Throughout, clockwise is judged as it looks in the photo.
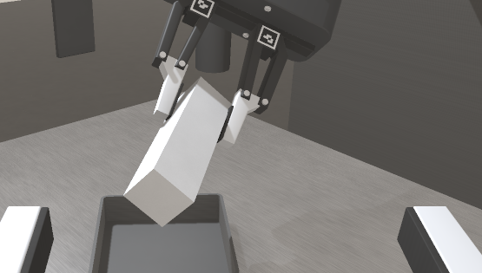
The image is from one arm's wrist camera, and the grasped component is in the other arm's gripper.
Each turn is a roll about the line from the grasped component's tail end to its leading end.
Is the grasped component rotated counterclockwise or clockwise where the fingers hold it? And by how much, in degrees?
15° clockwise
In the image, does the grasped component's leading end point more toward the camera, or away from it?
Toward
